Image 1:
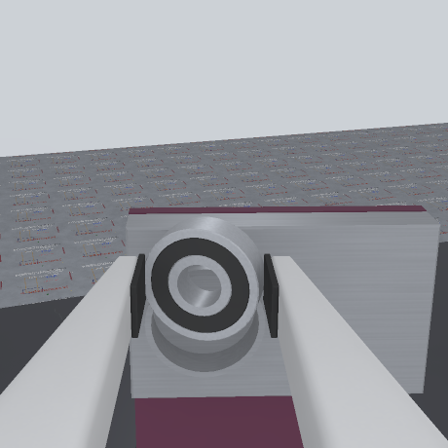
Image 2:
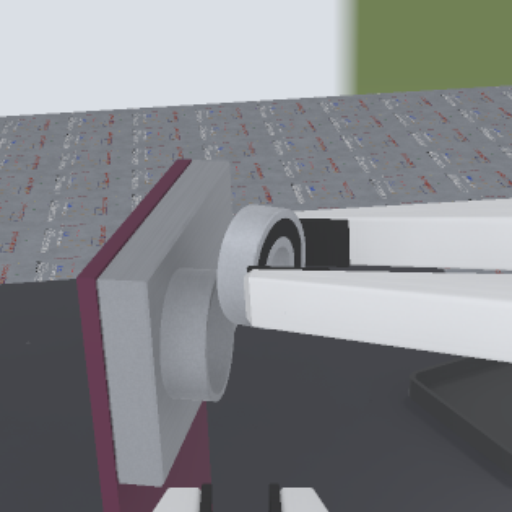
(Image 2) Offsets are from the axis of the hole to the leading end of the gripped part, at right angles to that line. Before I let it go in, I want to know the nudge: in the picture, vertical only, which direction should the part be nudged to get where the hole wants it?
Down

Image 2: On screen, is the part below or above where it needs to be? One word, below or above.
above

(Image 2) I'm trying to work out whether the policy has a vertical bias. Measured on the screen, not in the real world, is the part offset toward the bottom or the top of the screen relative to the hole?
Top

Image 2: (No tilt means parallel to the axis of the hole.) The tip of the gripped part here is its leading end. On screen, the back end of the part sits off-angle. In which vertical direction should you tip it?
Up

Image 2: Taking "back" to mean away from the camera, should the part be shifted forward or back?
back

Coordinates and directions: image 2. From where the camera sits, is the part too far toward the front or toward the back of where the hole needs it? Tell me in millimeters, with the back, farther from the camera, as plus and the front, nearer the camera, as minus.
-8.2 mm

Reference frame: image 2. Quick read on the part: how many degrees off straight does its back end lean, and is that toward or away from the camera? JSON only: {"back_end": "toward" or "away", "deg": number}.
{"back_end": "toward", "deg": 16}
